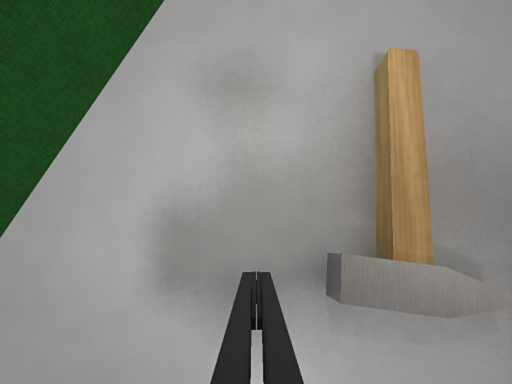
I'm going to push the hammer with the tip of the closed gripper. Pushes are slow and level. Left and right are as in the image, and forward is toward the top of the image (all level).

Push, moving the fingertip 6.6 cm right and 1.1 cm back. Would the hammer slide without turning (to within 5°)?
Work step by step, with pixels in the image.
The push goes from (256, 276) to (373, 297).
In the image, it goes mostly right.
The center of mass is at (401, 269). Projected to the push's height, it's at (410, 270).
The push's line passes below the center of mass.
Pushing right, below the center of mass, turns it counterclockwise.
Answer: No.

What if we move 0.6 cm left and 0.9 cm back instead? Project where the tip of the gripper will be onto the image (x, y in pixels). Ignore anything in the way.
(246, 293)

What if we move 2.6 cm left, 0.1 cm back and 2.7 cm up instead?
(198, 285)

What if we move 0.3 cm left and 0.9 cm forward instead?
(250, 260)

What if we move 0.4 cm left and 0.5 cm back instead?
(248, 286)

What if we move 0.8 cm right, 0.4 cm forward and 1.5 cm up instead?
(272, 272)
